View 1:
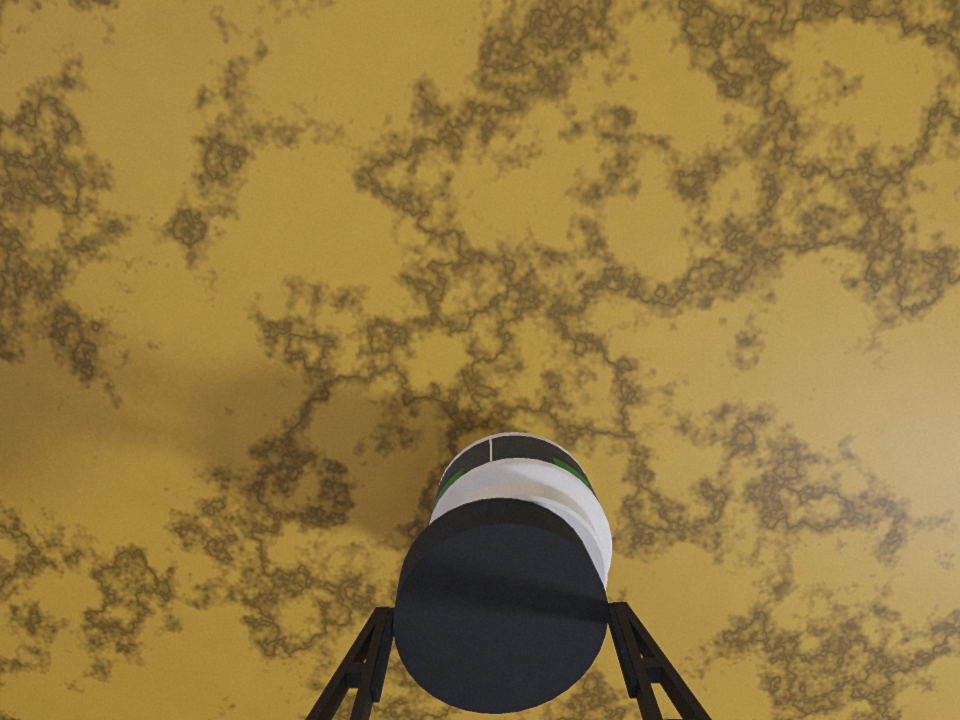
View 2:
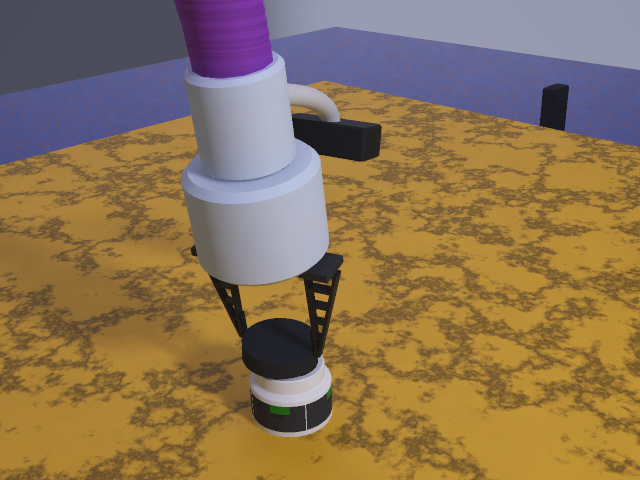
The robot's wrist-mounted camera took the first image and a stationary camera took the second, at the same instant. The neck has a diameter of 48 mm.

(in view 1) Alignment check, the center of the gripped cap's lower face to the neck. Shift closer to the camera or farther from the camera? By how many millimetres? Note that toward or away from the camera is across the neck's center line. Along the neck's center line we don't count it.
closer, 0.1 mm

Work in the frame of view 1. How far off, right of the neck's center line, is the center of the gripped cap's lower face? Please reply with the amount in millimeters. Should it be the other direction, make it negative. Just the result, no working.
-6.9

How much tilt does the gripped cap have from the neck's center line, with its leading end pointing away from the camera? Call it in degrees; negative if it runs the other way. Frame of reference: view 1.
-2

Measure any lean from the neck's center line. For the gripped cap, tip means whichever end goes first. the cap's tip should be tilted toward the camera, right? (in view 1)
no

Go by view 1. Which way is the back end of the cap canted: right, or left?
It's canted right.

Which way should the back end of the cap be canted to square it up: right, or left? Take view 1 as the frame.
It should be canted left.
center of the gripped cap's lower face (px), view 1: [496, 587]
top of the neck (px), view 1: [521, 577]
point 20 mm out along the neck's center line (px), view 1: [527, 629]
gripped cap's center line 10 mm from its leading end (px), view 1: [500, 613]
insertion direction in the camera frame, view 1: [0.02, -0.16, 0.99]
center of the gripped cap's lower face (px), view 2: [280, 355]
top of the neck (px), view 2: [289, 361]
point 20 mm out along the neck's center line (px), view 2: [288, 336]
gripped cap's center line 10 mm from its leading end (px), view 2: [280, 343]
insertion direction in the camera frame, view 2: [0.04, 0.91, 0.42]
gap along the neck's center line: 3.4 mm
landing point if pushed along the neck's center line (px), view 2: [280, 359]
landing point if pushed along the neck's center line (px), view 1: [496, 579]

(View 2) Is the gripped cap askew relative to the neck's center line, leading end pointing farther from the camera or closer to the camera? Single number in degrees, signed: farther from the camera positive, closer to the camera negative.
4
